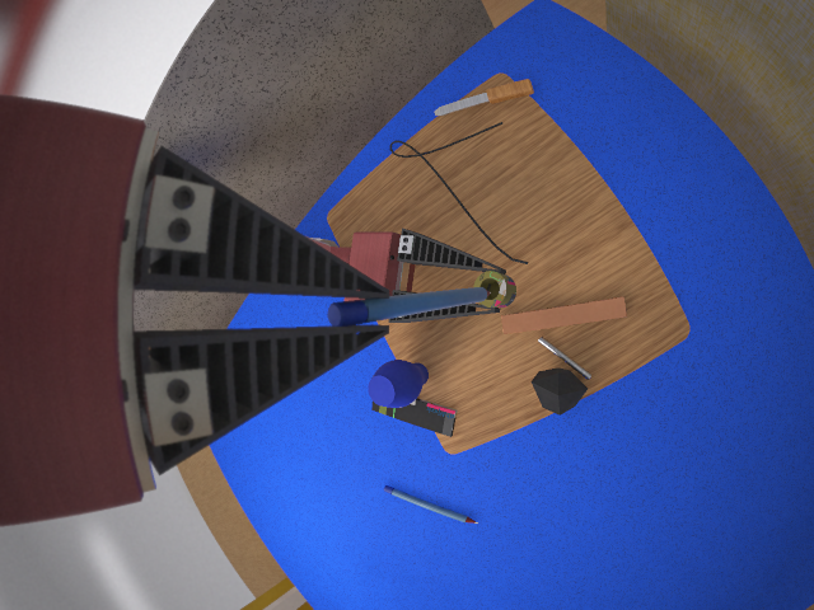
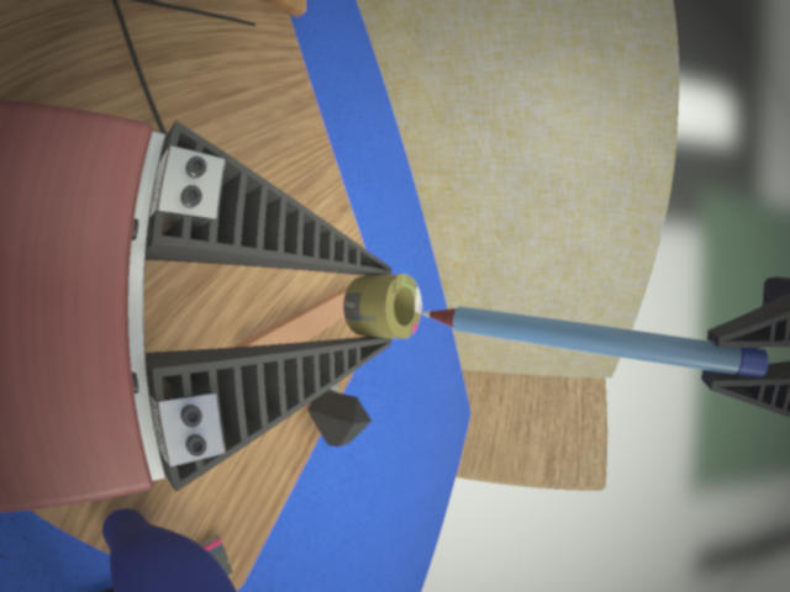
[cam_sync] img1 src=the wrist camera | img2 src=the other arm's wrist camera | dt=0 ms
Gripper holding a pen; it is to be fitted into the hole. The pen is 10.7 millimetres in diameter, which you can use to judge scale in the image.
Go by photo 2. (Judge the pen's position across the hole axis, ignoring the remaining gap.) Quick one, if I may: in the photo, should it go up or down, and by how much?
Up, 2.8 mm

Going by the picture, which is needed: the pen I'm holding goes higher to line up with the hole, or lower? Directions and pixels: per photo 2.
higher

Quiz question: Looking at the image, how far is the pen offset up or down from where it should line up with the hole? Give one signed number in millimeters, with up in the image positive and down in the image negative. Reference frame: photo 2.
-2.8 mm

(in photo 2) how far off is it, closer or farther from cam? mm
farther, 4.3 mm

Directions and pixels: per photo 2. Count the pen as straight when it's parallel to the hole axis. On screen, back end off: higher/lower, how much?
Lower, 7°

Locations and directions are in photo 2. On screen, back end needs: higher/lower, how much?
Higher, 7°

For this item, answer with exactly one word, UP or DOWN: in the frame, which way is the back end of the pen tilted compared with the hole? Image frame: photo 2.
DOWN
